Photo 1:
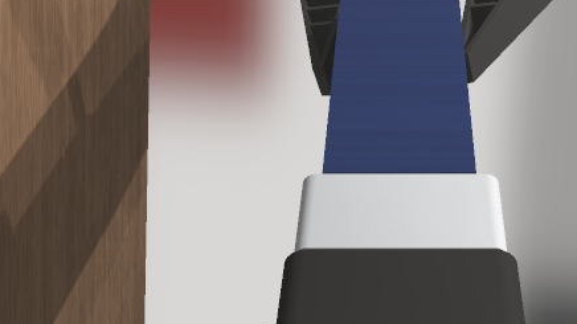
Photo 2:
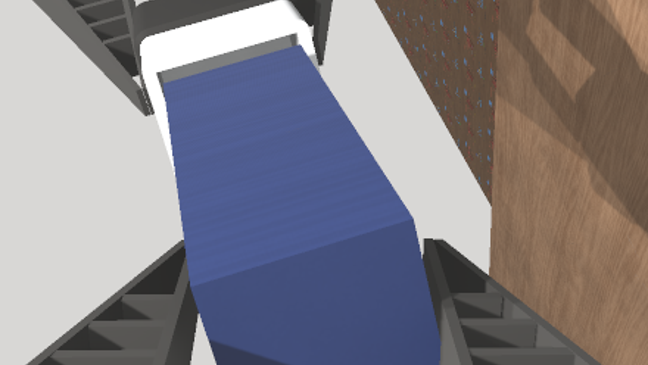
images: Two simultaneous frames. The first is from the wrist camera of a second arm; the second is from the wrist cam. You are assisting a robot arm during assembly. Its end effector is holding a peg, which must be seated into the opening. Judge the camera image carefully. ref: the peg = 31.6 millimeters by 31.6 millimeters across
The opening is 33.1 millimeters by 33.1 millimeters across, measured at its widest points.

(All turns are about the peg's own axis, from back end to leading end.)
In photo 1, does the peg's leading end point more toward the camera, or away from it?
Toward

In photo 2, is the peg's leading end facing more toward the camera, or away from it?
Away

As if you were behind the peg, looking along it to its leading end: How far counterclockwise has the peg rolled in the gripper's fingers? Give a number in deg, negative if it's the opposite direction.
+13

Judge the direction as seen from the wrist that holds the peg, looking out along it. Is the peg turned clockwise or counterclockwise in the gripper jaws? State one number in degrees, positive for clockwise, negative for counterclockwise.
-13
